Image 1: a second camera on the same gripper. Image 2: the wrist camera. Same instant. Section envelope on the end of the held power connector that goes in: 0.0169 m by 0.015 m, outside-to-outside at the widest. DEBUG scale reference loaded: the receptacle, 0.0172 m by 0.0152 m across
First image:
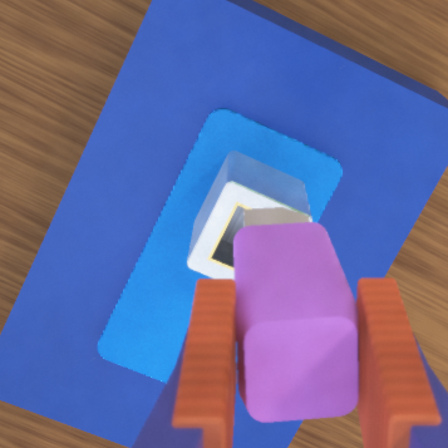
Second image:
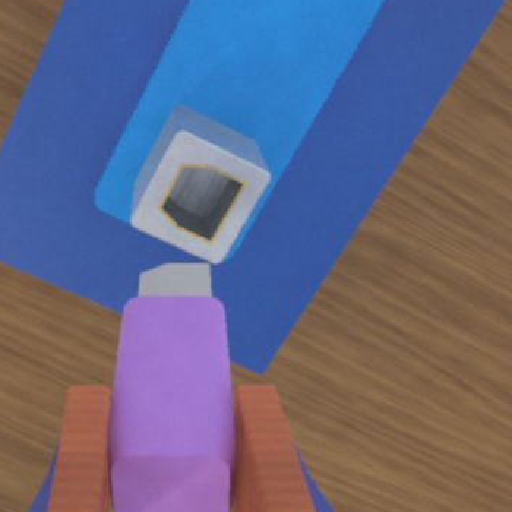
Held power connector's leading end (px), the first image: (276, 241)
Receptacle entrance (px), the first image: (249, 242)
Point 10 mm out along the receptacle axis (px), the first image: (249, 259)
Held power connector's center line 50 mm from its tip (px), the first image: (298, 351)
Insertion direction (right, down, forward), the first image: [-0.06, -0.23, 0.97]
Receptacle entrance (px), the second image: (199, 200)
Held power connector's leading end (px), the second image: (175, 295)
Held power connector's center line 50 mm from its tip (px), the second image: (171, 468)
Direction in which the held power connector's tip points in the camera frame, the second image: [0.02, -0.43, 0.90]
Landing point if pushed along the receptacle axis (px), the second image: (173, 245)
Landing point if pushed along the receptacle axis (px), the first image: (273, 199)

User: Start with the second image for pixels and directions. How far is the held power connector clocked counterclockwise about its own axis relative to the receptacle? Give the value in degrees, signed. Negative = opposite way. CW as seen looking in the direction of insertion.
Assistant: 28

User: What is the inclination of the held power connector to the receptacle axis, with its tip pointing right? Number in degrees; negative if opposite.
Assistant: 2

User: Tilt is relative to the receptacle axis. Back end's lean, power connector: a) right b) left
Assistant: b

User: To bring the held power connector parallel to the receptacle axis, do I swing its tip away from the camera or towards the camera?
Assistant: Away

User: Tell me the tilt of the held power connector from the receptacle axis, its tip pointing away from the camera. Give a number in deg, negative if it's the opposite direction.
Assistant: -4

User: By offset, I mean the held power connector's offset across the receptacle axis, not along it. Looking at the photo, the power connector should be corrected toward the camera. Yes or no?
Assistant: Yes

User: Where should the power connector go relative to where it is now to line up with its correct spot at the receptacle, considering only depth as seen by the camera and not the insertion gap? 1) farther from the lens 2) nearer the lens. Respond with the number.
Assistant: 2

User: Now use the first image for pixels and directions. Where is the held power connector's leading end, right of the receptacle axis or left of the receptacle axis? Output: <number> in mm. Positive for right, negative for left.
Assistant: 7
